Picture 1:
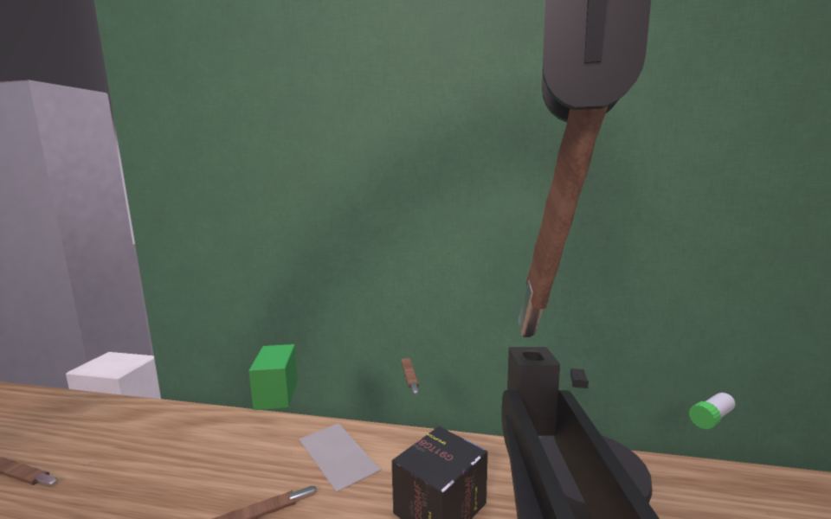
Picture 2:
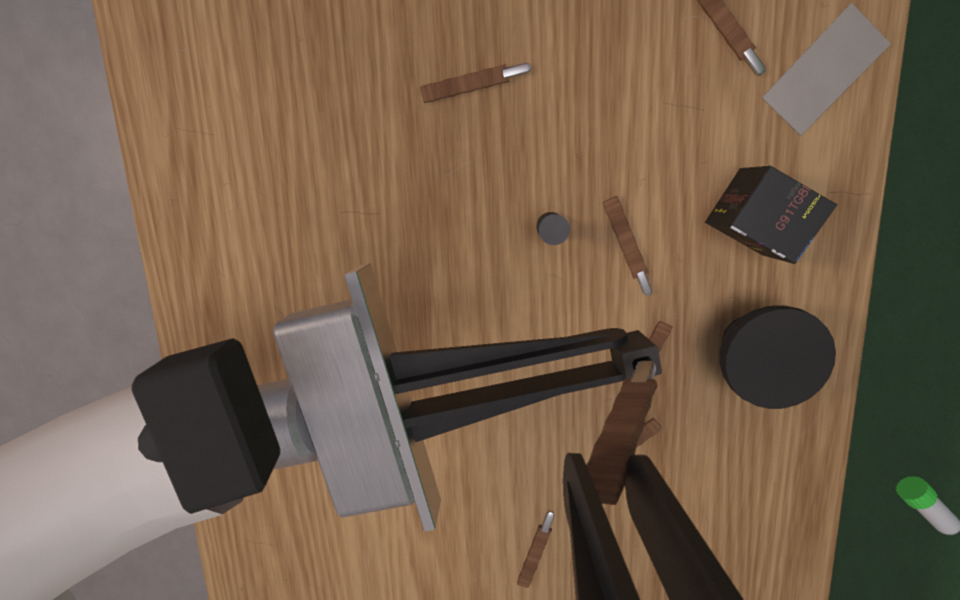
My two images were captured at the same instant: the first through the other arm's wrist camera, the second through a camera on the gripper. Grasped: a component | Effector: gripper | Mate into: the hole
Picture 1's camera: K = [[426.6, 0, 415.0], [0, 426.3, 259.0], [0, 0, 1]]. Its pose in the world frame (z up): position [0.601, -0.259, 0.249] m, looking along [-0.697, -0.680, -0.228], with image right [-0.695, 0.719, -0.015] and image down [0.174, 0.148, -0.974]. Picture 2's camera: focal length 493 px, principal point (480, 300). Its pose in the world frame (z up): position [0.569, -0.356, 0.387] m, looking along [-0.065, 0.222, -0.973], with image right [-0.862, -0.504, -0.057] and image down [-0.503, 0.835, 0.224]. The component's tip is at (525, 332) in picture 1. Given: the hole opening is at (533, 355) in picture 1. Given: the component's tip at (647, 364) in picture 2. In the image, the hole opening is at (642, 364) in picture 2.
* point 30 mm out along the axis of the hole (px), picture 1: (537, 264)
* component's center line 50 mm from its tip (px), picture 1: (562, 196)
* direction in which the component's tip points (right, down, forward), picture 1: [-0.03, 0.78, 0.62]
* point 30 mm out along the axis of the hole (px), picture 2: (669, 392)
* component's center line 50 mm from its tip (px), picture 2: (620, 432)
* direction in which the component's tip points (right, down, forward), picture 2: [0.45, -0.33, 0.83]
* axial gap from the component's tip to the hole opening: 8 mm
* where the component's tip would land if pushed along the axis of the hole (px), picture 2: (641, 357)
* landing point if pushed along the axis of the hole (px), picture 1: (524, 355)
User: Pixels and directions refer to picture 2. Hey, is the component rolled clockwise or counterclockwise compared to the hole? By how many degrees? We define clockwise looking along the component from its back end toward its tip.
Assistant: 0°
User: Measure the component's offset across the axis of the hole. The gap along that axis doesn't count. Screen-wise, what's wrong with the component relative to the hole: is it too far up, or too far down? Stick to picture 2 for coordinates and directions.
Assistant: It's too far up on the screen.
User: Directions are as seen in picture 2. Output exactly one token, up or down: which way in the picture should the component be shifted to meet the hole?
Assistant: down
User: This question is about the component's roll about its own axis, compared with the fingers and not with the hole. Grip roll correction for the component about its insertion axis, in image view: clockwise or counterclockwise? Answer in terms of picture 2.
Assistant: clockwise
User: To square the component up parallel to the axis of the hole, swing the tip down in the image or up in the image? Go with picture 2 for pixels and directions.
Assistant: down
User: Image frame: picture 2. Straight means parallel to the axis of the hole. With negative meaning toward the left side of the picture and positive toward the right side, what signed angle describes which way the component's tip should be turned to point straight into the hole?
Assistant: -27°
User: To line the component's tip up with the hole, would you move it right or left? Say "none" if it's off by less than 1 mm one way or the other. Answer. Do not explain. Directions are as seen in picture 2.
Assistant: none
